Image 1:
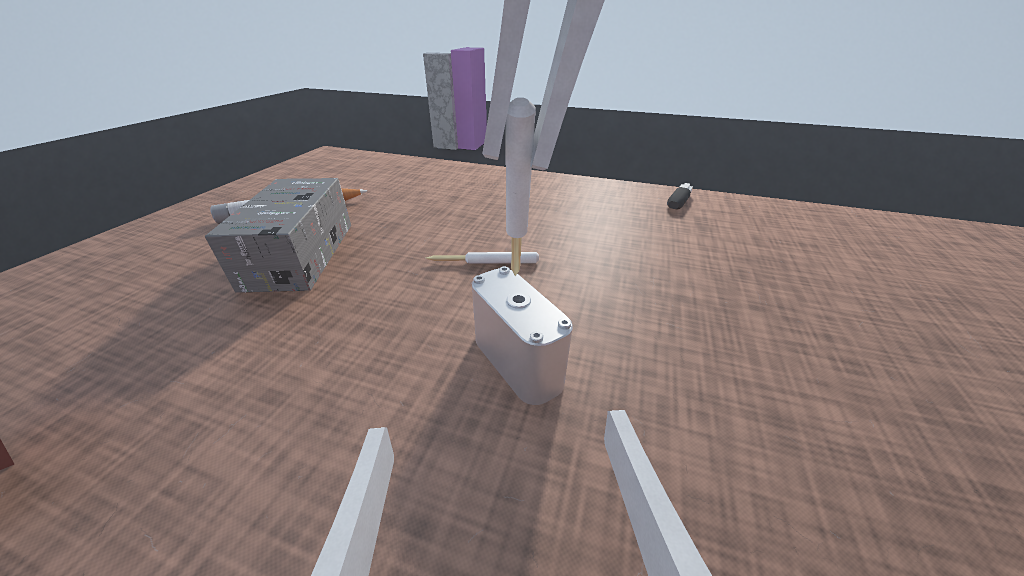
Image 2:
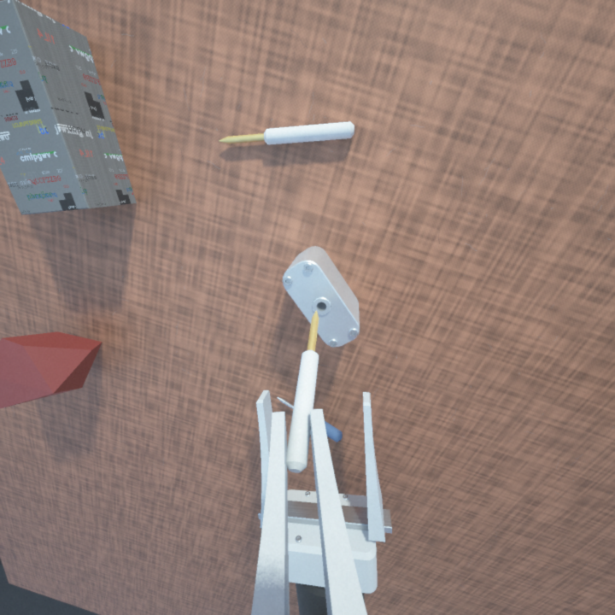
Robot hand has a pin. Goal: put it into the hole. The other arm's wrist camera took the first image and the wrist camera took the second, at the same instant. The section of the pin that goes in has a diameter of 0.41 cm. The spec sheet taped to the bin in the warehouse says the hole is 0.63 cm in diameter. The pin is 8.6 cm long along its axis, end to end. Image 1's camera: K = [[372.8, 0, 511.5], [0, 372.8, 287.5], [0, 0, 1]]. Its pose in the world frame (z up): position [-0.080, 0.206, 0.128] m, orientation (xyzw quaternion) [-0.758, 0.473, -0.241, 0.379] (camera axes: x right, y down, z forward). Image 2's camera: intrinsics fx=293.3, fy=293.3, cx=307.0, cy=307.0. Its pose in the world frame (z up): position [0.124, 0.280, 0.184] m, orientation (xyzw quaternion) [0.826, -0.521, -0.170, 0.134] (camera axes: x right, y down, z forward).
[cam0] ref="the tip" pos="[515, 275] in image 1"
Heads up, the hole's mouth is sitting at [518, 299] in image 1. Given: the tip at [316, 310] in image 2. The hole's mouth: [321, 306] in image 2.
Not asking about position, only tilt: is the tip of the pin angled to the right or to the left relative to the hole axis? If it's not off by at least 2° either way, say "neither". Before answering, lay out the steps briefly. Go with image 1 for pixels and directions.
Tip at [515, 275]
50 mm back along its center line: [517, 197]
If it were straight, that would be at [516, 171]
The difference has a component of 1.5 px to the right
At about 2.66 px/mm, that's 1.5 / 2.66 = 0.6 mm
Its rear end leans asin(0.6 / 50) = 1° that way, so its tip points to the left
Answer: neither
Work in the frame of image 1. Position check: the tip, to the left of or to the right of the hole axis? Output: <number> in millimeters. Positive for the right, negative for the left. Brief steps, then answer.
Tip at [515, 275], hole at [518, 299]
Gap along the axis ≈ 12.1 mm
Pushed straight in, it lands at [515, 295]
Its miss has a component of 3.7 px to the left
Scale that way ≈ 2.04 px/mm
Offset = 3.7 / 2.04 = 1.8 mm
Answer: -1.8
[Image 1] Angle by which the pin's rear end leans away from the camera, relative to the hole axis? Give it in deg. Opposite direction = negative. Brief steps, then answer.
If it were straight, the pin would be seen about 55° from end-on
It's seen about 34° from end-on
Its rear end leans 55 - 34 = 21° nearer to the camera, so its tip points further from the camera
Answer: -21
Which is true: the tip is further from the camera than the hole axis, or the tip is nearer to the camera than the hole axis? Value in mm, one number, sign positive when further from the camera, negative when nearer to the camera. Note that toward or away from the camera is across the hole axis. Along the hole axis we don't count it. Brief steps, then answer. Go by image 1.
Image 1: tip at [515, 275], hole at [518, 299]
Image 2: tip at [316, 310], hole at [321, 306]
Let g be the gap along the axis, d the offset away from image 1's camera, and s the offset to the right in image 1
s ≈ -1.8 mm
In image 1 it looks 11.0 mm out along the axis: 0.79 g + 0.62 d = 11.0
In image 2 it looks 3.1 mm out along the axis: 0.41 g - 0.89 d - 0.2 s = 3.1
Solving: g = 12.0 mm, d = 2.5 mm
Answer: 2.5
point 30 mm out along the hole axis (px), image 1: [519, 245]
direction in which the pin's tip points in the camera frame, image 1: [-0.01, 0.54, 0.84]
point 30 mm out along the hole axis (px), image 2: [315, 328]
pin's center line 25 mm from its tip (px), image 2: [311, 344]
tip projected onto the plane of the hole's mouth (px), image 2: [318, 302]
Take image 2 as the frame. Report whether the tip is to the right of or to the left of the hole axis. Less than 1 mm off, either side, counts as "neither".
left
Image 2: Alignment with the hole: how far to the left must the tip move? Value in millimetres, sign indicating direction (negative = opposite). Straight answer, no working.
-2.3
